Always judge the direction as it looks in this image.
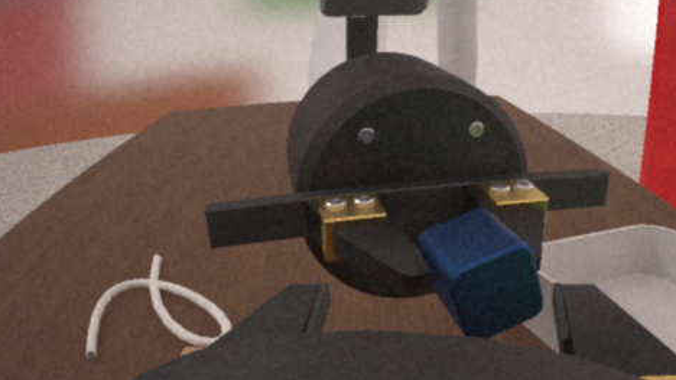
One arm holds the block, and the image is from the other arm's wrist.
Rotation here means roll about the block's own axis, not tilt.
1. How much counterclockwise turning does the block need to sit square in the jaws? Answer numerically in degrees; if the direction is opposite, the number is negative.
-18

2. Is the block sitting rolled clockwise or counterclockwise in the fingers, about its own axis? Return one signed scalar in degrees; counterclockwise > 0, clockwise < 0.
18
